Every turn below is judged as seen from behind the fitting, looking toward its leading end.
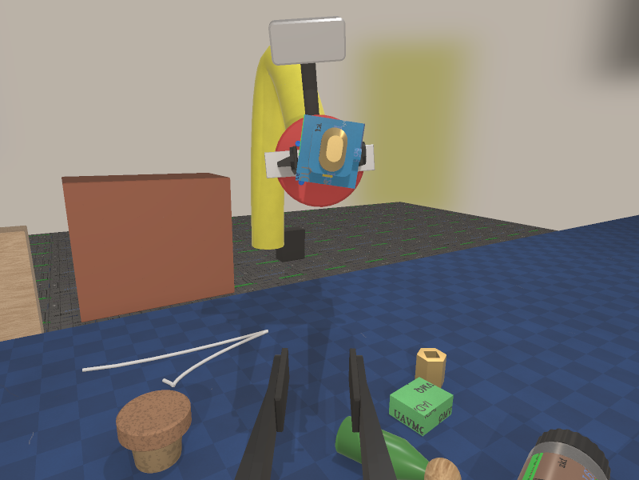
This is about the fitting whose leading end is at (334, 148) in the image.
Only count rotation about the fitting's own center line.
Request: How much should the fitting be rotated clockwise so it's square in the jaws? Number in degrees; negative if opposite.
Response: 12
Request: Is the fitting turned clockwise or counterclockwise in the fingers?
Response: Counterclockwise
